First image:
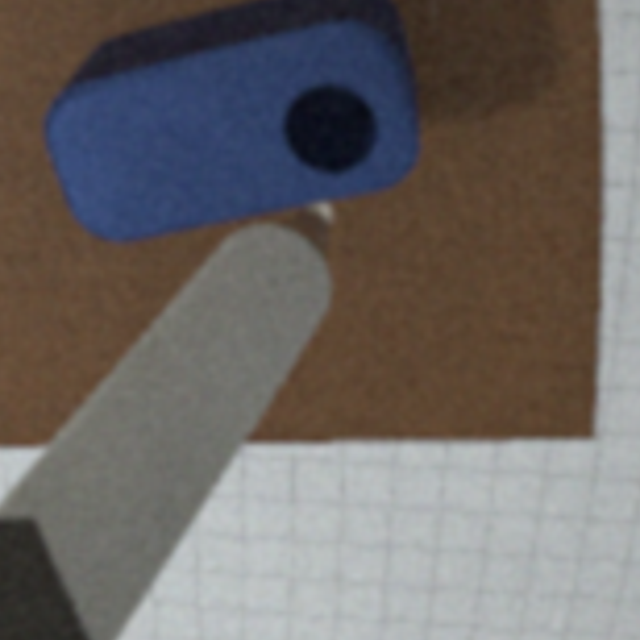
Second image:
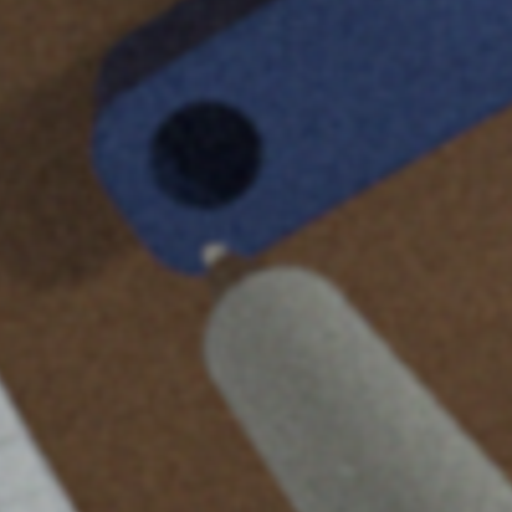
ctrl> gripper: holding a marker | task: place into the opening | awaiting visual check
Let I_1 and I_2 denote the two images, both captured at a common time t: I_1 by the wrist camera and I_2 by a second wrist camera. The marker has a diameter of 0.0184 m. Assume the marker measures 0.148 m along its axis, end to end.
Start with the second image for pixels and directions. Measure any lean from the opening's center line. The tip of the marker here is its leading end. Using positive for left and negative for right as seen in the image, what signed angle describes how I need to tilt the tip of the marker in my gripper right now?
-12°
